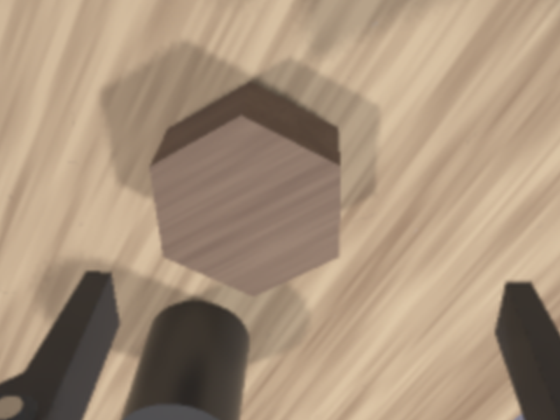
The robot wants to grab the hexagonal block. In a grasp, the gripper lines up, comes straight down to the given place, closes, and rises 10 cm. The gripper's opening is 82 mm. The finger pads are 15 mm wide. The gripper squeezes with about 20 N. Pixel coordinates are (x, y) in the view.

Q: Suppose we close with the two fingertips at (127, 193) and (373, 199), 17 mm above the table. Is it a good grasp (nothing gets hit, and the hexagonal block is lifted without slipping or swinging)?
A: Yes
